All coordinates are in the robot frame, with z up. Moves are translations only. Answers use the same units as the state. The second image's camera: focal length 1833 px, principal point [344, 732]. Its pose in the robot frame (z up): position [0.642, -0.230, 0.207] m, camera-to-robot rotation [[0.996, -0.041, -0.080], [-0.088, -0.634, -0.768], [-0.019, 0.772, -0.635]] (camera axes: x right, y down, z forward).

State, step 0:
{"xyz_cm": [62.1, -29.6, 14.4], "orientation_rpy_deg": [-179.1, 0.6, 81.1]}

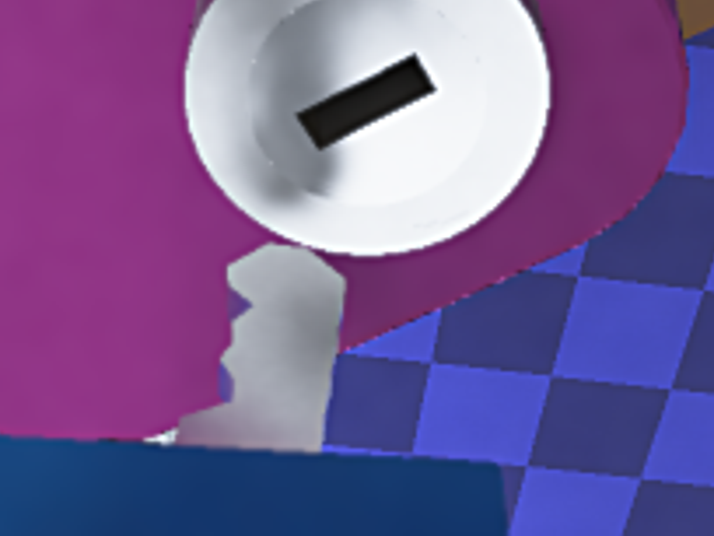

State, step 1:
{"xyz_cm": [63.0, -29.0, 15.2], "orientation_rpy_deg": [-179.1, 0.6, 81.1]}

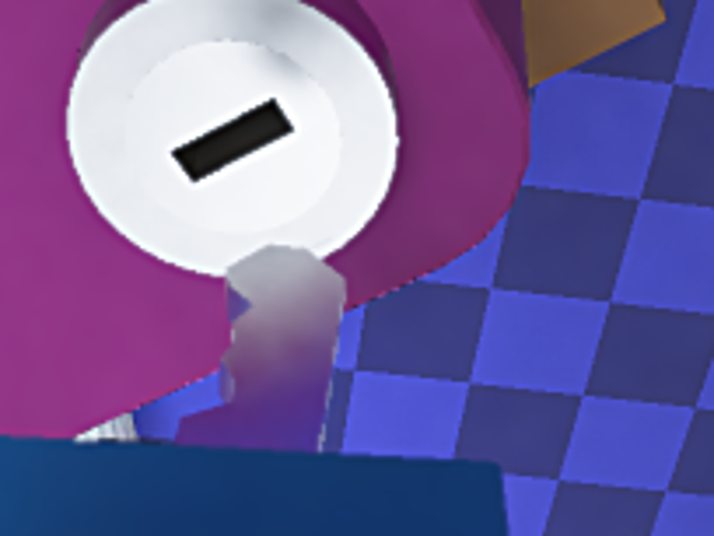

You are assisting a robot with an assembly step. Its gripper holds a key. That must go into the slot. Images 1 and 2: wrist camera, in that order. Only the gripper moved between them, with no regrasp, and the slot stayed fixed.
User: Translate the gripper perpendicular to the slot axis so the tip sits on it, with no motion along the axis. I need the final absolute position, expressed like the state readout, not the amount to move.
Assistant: [62.6, -28.9, 15.2]
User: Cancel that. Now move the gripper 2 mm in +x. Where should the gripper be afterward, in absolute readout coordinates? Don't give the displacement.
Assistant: [63.2, -29.0, 15.2]
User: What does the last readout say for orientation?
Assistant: [-179.1, 0.6, 81.1]
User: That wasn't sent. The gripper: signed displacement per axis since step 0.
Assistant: [0.9, 0.6, 0.8]
